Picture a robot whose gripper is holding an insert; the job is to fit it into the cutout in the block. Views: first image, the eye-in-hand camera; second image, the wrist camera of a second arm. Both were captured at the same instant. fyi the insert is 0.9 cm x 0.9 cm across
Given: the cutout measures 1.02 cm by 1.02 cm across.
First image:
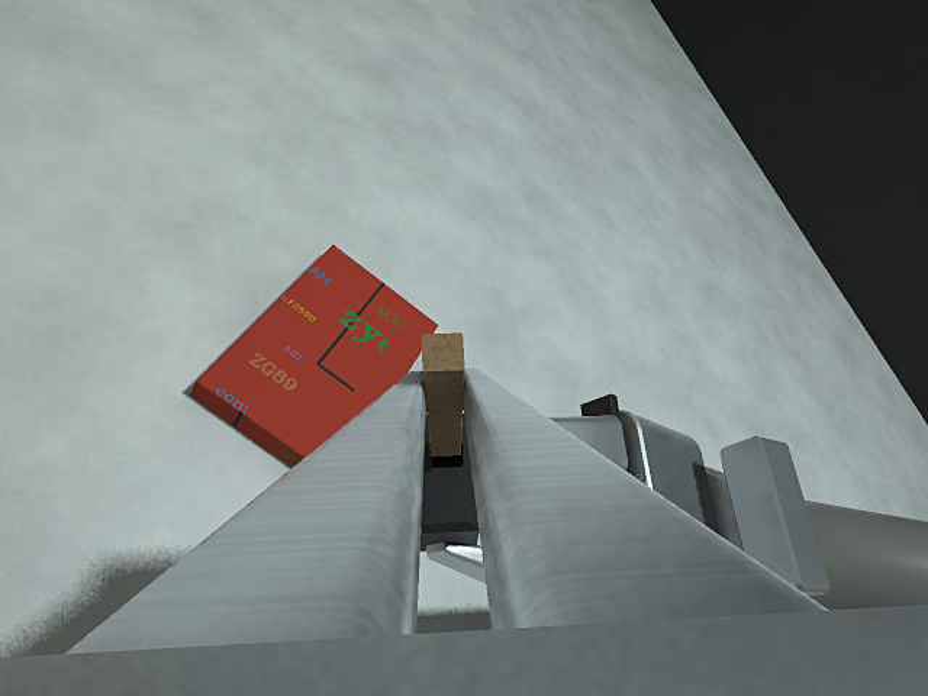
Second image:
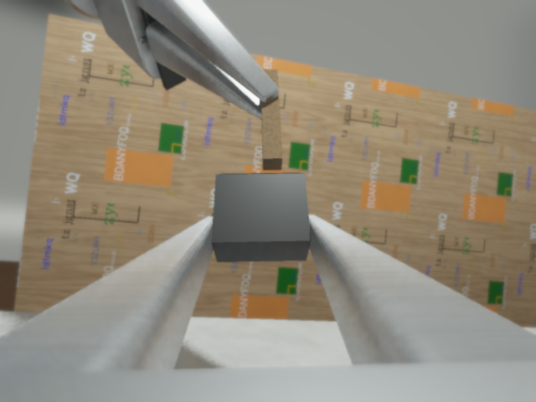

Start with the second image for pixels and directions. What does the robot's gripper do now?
It's lined up and straight, so push it straight in.
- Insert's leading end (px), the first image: (445, 441)
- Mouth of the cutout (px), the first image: (446, 451)
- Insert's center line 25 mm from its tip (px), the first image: (444, 411)
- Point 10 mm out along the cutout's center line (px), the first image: (445, 440)
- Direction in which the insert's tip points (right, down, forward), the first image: [-0.02, 0.45, 0.89]
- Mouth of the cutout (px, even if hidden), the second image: (273, 181)
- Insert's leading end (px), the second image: (272, 164)
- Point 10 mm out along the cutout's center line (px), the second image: (272, 163)
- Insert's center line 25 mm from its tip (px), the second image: (270, 124)
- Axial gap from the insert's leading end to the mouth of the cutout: 10 mm
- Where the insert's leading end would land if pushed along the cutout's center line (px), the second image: (272, 181)
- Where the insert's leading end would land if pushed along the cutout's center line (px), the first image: (445, 451)
